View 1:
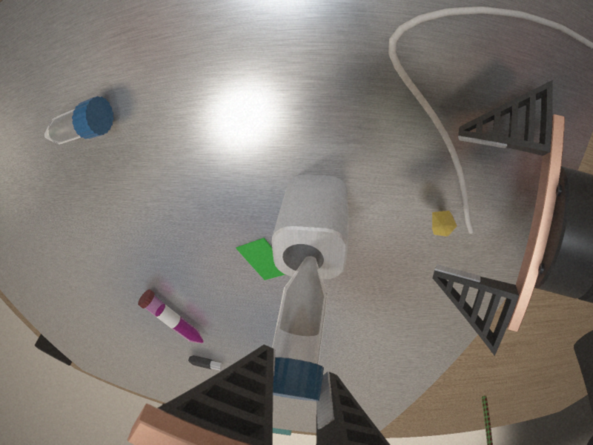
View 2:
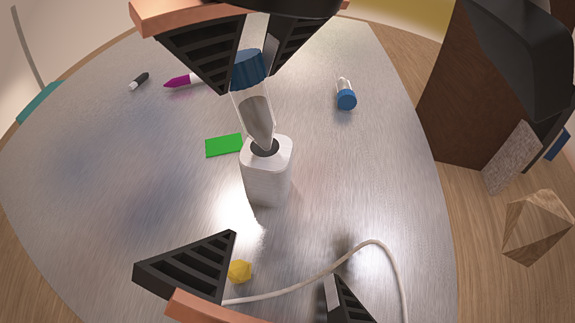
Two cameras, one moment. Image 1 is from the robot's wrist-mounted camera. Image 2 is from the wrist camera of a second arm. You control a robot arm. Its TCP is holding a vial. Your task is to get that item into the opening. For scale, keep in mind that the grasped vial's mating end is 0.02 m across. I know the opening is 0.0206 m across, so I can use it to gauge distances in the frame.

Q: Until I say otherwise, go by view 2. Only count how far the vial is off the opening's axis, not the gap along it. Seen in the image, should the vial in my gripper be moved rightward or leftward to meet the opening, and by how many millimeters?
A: Leftward, 2 mm

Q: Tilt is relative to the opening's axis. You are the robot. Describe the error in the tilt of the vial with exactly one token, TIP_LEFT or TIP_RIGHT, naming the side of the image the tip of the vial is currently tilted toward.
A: TIP_RIGHT

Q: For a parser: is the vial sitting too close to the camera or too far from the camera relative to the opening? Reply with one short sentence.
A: It is too close to the camera.

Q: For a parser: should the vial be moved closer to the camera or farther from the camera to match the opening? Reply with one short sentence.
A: It should be moved farther from the camera.

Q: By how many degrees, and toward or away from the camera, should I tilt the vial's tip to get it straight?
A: 6 degrees, away from the camera.
